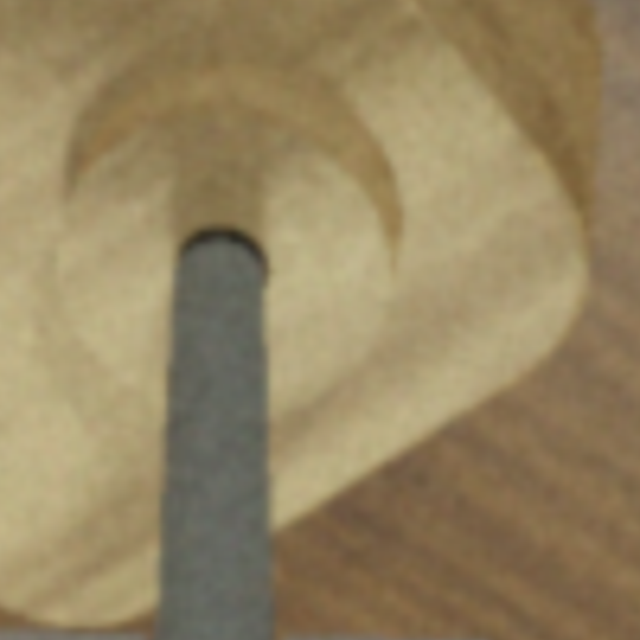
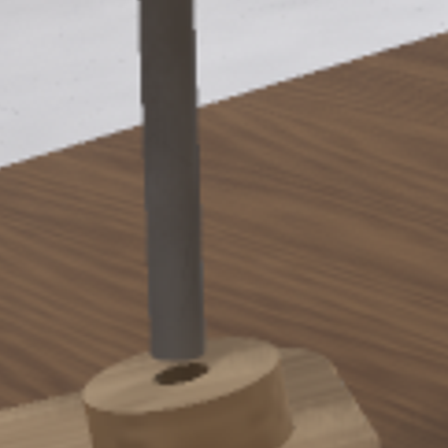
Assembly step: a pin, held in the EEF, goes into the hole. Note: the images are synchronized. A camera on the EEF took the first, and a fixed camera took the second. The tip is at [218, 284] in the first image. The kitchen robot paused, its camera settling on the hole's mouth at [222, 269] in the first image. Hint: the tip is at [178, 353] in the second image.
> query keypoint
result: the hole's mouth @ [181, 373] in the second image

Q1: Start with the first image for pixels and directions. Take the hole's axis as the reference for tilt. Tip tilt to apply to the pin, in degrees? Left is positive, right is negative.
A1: -5°
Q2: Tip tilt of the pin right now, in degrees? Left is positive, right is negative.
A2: +5°
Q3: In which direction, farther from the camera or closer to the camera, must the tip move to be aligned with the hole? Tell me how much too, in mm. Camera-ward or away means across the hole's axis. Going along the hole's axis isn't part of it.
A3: 0.1 mm farther
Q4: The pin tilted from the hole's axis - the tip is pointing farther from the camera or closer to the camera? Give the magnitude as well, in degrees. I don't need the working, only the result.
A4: 7° farther
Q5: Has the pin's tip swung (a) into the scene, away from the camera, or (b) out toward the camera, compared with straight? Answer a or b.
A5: a
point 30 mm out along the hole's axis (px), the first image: [146, 533]
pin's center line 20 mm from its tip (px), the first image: [217, 421]
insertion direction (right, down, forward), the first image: [0.18, -0.41, 0.89]
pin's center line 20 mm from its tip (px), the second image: [171, 151]
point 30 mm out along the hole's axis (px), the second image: [122, 76]
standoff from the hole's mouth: 2.1 mm
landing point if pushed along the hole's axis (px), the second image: [182, 373]
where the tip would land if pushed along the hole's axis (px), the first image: [223, 268]
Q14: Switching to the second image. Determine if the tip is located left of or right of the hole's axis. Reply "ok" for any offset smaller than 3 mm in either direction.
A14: ok
